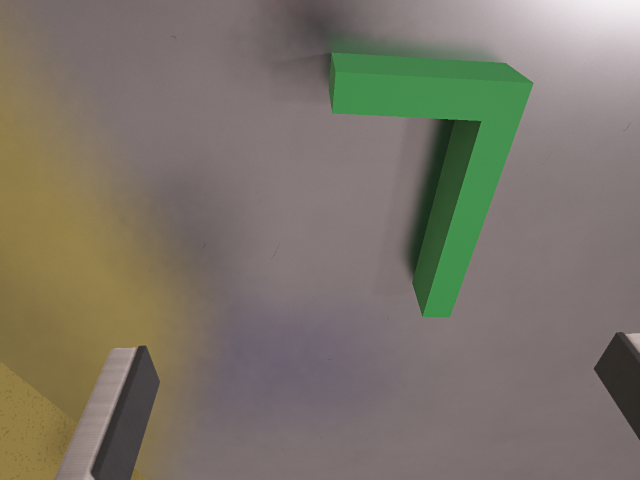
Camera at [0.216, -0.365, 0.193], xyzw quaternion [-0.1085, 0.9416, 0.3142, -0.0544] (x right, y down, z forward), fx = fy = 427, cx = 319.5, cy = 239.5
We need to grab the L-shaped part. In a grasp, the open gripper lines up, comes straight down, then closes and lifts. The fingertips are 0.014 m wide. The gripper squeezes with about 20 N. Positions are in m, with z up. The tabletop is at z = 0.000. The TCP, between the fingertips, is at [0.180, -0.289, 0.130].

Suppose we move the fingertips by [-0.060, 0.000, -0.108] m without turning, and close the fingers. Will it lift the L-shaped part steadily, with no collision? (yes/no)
yes

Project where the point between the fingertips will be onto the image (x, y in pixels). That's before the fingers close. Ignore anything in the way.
[470, 179]
